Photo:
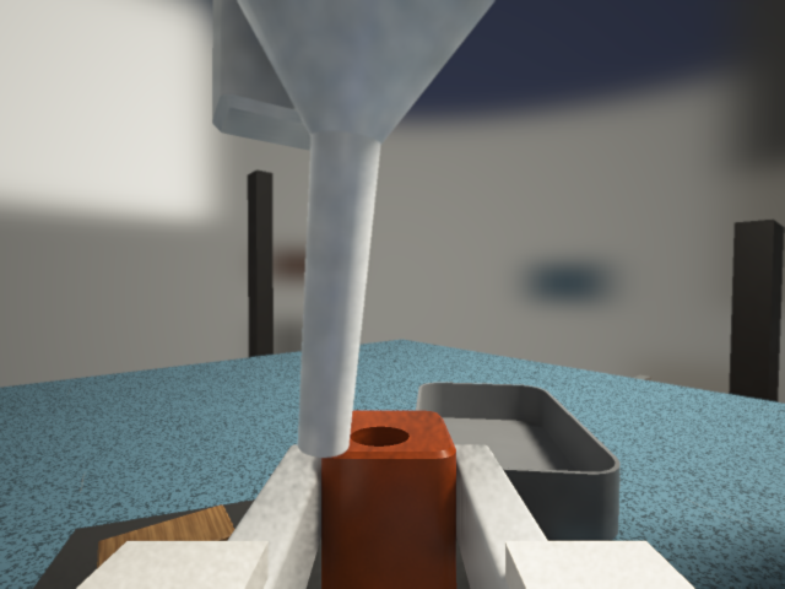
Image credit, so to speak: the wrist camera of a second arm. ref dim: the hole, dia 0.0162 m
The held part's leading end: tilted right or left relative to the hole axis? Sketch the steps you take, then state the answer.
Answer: Leading end at (323, 444)
30 mm back along its center line: (342, 196)
If it were straight, that would be at (324, 202)
The difference has a component of 20.4 px right
At about 8.42 px/mm, that's 20.4 / 8.42 = 2.4 mm
Its tail end leans asin(2.4 / 30) = 5° that way, so its leading end points left
=> Left
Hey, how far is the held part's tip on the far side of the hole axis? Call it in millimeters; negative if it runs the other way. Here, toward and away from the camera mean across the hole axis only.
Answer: -60.3
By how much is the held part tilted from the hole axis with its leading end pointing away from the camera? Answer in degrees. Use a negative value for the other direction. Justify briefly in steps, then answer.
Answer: If it were straight, the held part would be seen about 71° from end-on
It's seen about 62° from end-on
Its tail end leans 71 - 62 = 9° toward the camera, so its leading end points away from the camera
=> 9
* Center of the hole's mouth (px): (379, 435)
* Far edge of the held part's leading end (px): (326, 432)
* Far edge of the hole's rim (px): (378, 426)
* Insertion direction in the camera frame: [0.00, 1.00, -0.02]
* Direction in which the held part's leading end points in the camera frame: [-0.09, 0.99, 0.12]
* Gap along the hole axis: 19.2 mm
